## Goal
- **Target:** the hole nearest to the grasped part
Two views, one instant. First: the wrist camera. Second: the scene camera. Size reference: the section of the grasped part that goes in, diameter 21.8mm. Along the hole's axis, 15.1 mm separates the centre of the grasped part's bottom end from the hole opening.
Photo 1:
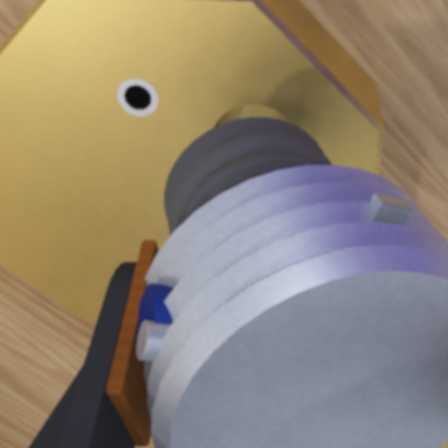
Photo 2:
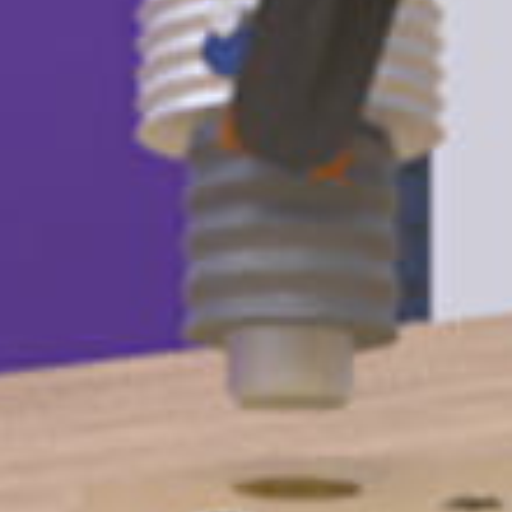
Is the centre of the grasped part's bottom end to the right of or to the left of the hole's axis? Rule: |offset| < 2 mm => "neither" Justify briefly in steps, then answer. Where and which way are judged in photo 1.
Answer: Tip at (239, 168), hole at (254, 144)
Gap along the axis ≈ 15.1 mm
Pushed straight in, it lands at (245, 139)
Its miss has a component of 9.8 px to the left
Scale that way ≈ 3.9 px/mm
Offset = 9.8 / 3.9 = 2.5 mm
Final answer: Left
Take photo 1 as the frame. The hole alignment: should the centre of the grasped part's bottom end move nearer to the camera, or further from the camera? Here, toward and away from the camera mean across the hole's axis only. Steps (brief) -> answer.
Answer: Photo 1: tip at (239, 168), hole at (254, 144)
Photo 2: tip at (290, 403), hole at (298, 488)
Let g be the gap along the axis, d the offset away from photo 1's camera, and s the offset to the right in photo 1
s ≈ -2.5 mm
In photo 1 it looks 6.5 mm out along the axis: 0.48 g + 0.88 d + 0.01 s = 6.5
In photo 2 it looks 14.4 mm out along the axis: 0.98 g - 0.04 d + 0.18 s = 14.4
Solving: g = 15.1 mm, d = -0.8 mm
Final answer: Further
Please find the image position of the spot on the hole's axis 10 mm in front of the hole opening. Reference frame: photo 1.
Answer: (250, 163)
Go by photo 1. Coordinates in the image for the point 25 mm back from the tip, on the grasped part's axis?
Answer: (265, 228)
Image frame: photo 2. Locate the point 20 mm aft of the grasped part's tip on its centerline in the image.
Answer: (290, 288)
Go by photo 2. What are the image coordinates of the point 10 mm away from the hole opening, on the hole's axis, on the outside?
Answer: (298, 430)
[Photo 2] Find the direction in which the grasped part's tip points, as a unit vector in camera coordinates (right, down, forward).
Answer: [-0.03, 0.96, -0.29]
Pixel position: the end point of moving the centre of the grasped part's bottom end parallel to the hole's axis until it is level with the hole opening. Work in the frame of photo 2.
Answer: (290, 491)
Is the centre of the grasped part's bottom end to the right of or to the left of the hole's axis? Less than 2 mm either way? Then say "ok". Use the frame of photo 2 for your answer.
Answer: ok
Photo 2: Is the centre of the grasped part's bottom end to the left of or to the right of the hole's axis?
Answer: Left
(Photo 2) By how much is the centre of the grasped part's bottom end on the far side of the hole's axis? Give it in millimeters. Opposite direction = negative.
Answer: -2.3
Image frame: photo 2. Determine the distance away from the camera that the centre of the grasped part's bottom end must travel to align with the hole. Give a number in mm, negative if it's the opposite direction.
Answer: 2.3
